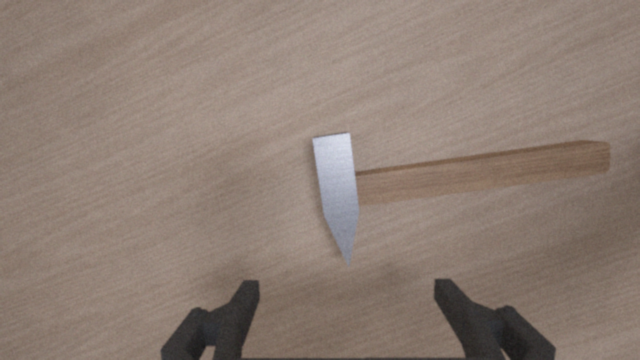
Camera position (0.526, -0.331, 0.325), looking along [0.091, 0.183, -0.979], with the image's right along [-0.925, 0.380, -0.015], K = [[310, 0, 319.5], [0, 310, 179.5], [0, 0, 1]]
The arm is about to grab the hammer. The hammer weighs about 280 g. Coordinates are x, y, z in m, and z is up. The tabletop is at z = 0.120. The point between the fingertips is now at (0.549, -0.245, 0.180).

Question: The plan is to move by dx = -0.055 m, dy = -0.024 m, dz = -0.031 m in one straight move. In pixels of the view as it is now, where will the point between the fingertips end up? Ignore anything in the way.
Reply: (415, 193)

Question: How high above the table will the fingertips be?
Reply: 0.029 m

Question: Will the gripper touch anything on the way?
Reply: No
